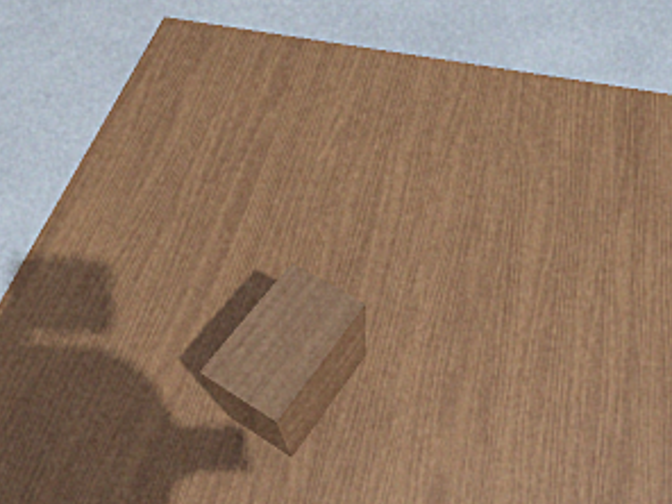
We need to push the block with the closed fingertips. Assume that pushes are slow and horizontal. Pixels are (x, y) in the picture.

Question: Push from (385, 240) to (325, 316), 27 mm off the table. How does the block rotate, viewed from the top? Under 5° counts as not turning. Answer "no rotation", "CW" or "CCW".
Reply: no rotation
